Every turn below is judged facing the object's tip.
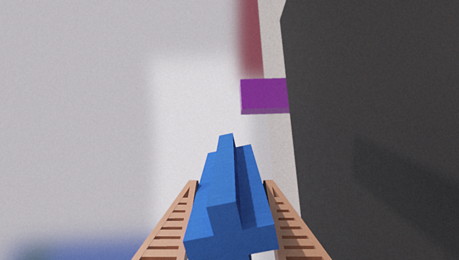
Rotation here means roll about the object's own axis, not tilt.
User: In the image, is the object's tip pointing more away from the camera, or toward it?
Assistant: away

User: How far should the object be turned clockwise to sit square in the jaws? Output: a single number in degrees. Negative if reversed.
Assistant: -12

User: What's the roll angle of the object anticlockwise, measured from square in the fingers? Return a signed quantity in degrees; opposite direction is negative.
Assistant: -12
